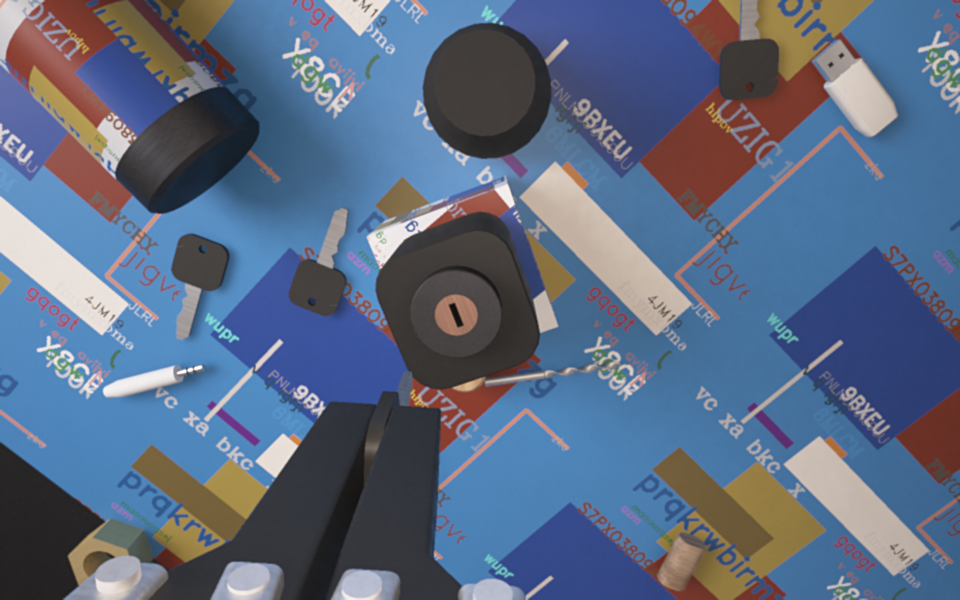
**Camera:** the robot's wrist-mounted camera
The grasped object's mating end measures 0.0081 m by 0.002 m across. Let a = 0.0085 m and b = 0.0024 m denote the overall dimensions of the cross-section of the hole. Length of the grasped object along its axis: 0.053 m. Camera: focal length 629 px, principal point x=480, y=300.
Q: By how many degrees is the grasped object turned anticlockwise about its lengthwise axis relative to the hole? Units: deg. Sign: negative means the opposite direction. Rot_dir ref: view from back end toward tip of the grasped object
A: -24

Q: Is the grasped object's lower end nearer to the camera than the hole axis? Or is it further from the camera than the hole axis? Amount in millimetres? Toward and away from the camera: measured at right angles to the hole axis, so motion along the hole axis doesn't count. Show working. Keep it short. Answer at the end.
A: Tip at x=408, y=381, hole at x=456, y=315
Gap along the axis ≈ 44.7 mm
Pushed straight in, it lands at x=426, y=328
Its miss has a component of 20.7 px further from the camera
Scale that way ≈ 2.86 px/mm
Offset = 20.7 / 2.86 = 7.2 mm
=> 7.2 mm further

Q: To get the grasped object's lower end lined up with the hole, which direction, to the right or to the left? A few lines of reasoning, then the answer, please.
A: Tip at x=408, y=381, hole at x=456, y=315
Gap along the axis ≈ 44.7 mm
Pushed straight in, it lands at x=426, y=328
Its miss has a component of 25.1 px to the left
Scale that way ≈ 3.01 px/mm
Offset = 25.1 / 3.01 = 8.3 mm
=> Right

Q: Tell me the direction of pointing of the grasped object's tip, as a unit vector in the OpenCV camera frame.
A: [0.02, -0.27, 0.96]

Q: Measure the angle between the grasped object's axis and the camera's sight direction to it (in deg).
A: 24

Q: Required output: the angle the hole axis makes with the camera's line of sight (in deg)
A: 17

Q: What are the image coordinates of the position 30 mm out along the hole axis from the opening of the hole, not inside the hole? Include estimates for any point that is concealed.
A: x=449, y=346

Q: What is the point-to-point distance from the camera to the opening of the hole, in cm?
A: 20.8 cm

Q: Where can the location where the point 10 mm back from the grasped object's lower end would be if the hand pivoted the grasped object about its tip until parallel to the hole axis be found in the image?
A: x=403, y=397

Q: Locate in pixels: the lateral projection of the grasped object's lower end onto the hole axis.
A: x=446, y=365
